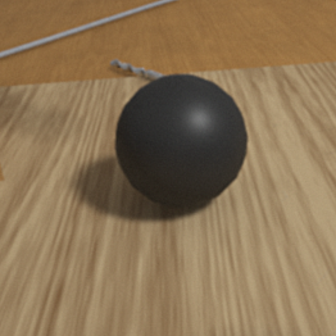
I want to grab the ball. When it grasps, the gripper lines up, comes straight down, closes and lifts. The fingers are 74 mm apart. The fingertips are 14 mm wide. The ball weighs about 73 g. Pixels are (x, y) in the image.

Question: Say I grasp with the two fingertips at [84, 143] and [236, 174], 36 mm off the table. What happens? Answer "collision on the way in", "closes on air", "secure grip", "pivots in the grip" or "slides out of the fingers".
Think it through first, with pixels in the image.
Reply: Way in: clear.
The fingers overlap it by 19 mm from their tips.
They meet a corner or a slope.
That's too steep for friction to hold.
Answer: slides out of the fingers
